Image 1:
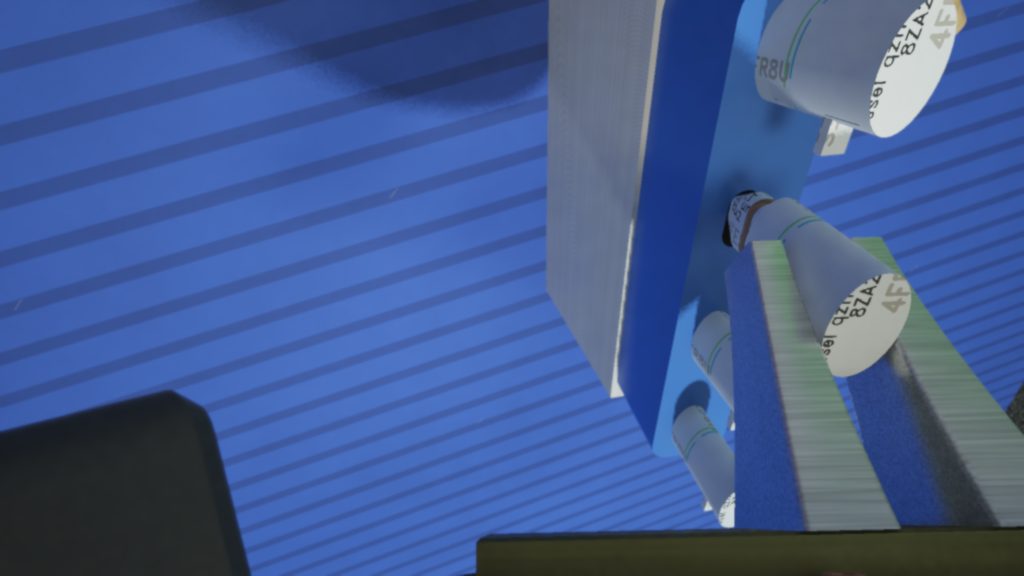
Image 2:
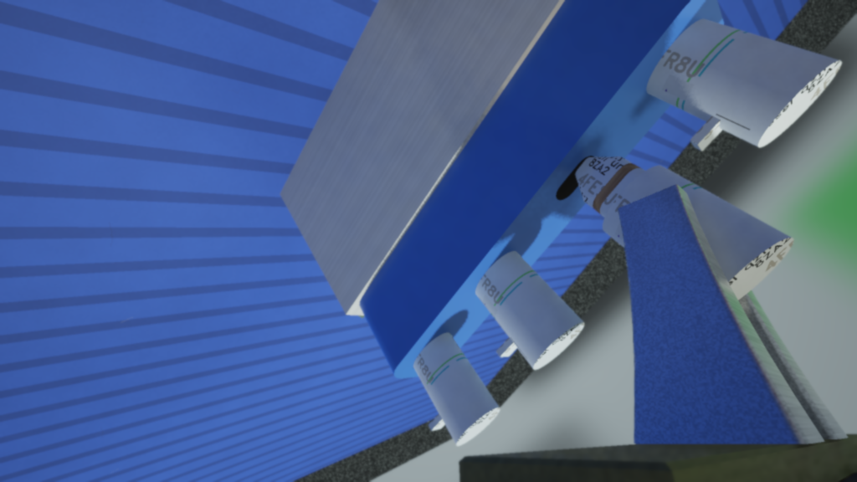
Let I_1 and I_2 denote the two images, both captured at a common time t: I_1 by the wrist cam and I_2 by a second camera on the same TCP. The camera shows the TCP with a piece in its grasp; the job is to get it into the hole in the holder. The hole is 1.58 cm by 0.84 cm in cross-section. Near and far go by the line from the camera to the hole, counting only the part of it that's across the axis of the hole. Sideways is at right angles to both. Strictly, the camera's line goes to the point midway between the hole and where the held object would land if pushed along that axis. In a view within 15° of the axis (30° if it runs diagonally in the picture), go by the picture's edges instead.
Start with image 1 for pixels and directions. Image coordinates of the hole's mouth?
x=740, y=219
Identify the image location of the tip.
x=736, y=208
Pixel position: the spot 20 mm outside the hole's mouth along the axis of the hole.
x=793, y=256
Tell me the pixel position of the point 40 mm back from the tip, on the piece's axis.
x=831, y=298
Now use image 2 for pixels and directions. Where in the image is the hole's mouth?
x=575, y=178
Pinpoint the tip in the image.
x=584, y=167
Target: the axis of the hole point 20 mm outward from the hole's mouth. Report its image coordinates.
x=628, y=218
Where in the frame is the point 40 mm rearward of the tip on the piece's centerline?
x=708, y=251
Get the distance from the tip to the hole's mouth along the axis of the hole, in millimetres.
2 mm
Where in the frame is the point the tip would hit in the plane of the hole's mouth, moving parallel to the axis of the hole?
x=580, y=164
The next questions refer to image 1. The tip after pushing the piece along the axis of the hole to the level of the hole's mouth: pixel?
x=732, y=206
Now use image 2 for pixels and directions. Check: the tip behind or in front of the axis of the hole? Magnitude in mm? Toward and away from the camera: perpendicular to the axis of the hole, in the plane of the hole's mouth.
In front, 3 mm
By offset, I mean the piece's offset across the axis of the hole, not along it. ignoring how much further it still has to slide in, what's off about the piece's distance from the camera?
it's too close
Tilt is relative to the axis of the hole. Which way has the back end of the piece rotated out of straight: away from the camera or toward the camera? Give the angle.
Toward the camera, 10°
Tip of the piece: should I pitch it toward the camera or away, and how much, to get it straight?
Toward, 10°
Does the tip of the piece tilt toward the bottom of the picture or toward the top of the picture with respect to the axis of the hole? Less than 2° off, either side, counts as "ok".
ok
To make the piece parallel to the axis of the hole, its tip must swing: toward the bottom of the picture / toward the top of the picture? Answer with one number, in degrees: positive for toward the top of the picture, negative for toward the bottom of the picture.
1
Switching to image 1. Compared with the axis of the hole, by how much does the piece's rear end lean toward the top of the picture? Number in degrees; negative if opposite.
-5
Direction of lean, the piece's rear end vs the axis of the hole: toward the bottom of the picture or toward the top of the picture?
Down
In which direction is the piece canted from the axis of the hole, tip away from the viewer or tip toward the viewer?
Away
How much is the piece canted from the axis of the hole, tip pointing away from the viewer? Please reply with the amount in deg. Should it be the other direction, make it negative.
9
